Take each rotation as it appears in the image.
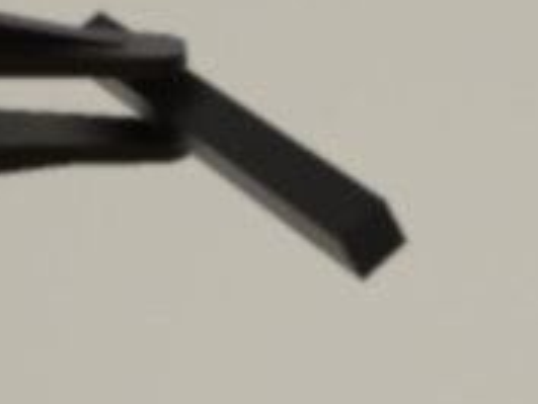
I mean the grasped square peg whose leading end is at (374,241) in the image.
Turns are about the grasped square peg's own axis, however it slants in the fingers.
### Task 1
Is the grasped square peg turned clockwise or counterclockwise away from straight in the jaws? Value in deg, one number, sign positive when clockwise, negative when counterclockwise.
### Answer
-29.3
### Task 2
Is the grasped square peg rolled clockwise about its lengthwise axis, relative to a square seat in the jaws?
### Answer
No
